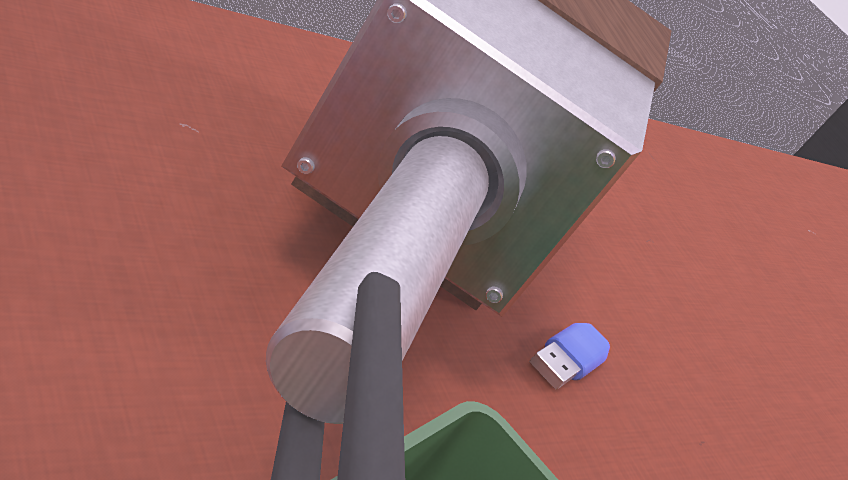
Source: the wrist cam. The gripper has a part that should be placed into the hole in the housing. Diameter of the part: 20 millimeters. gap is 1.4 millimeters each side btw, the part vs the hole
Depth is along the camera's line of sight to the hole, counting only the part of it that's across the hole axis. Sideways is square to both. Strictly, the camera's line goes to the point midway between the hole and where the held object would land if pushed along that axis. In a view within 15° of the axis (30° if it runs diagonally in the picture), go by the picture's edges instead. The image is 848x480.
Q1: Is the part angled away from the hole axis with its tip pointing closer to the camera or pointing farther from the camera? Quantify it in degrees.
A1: 0°
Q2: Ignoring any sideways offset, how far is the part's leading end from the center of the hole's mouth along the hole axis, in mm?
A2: 0.2 mm
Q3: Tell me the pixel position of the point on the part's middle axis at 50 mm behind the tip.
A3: (378, 285)
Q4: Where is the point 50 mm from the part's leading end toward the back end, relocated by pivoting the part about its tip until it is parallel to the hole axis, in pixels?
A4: (378, 286)
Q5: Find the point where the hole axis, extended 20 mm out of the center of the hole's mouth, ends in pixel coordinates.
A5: (423, 219)
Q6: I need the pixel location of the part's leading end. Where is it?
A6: (446, 175)
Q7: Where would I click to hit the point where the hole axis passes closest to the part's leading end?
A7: (447, 181)
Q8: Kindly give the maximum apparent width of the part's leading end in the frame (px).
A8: 77 px
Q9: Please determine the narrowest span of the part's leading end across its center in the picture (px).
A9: 68 px
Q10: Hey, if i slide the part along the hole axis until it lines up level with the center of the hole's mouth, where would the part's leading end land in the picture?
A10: (446, 175)
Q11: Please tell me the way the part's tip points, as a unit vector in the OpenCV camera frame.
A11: [0.27, -0.46, 0.85]
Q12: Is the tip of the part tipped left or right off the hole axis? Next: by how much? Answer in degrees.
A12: 0°
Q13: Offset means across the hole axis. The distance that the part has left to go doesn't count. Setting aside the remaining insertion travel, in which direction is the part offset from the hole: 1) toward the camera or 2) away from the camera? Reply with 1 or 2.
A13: 1
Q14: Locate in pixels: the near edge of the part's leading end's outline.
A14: (464, 145)
